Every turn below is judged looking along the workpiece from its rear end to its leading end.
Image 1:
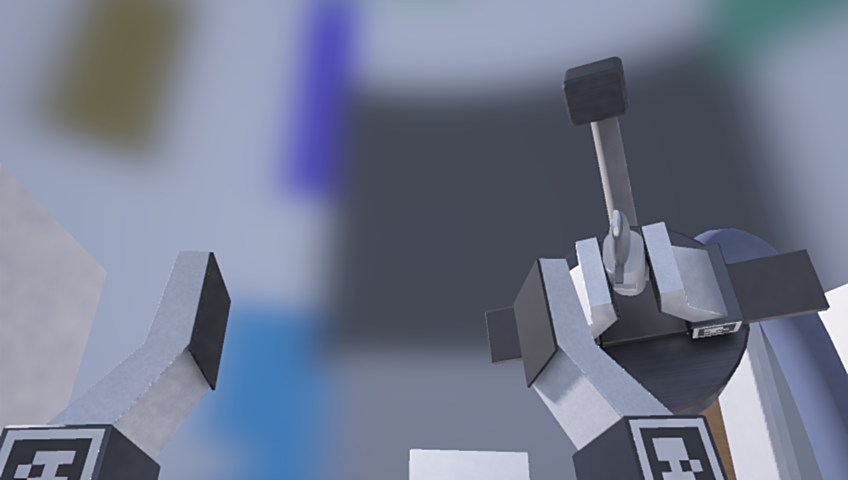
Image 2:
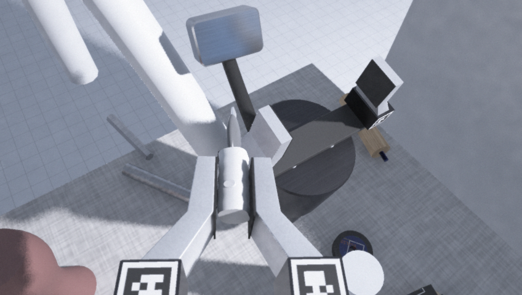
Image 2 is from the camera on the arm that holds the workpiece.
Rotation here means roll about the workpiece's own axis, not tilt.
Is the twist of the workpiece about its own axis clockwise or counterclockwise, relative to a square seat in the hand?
counterclockwise
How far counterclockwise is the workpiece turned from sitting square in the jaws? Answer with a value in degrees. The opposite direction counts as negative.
+15
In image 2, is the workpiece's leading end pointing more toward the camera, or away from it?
away
